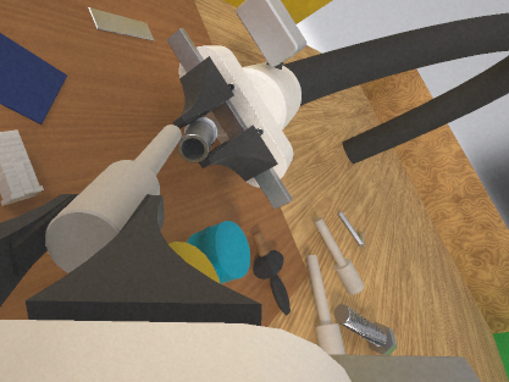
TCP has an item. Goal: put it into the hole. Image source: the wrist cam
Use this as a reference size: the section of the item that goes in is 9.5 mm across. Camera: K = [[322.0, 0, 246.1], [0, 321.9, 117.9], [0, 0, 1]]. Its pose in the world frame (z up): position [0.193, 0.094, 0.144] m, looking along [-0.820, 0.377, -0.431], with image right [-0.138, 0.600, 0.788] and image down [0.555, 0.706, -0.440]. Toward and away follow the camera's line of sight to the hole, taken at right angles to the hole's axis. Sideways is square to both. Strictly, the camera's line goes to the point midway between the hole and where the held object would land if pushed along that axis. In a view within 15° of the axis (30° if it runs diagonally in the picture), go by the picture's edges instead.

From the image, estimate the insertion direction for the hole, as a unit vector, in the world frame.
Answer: [-0.95, 0.17, -0.26]
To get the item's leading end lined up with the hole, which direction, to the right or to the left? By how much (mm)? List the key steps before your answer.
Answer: Tip at [171, 134], hole at [193, 149]
Gap along the axis ≈ 0.2 mm
Pushed straight in, it lands at [171, 133]
Its miss has a component of 26.0 px to the left
Scale that way ≈ 2.09 px/mm
Offset = 26.0 / 2.09 = 12.4 mm
Answer: right, 12.4 mm
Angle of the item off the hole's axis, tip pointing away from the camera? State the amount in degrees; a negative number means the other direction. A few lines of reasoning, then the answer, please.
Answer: If it were straight, the item would be seen about 24° from end-on
It's seen about 23° from end-on
Its back end leans 24 - 23 = 1° nearer to the camera, so its tip points further from the camera
Answer: 1
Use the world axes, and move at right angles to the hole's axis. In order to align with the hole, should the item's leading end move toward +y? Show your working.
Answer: Move to the right ≈ 12.4 mm, along [0.06, 0.92, 0.39]
Move further from the camera ≈ 1.3 mm, along [0.31, 0.35, -0.88]
y: 12.4 × 0.92 + 1.3 × 0.35 = 11.9 mm
Answer: yes
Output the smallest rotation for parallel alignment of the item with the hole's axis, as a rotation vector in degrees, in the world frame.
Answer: [0, 1, 1]
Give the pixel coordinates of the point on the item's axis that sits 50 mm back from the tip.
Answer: [134, 182]
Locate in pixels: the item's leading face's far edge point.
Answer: [167, 142]
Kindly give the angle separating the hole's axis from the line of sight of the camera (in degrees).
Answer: 25°
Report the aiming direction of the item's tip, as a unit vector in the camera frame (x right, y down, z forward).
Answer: [0.02, -0.27, 0.96]
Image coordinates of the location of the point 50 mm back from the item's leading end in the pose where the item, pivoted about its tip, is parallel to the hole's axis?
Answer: [134, 185]
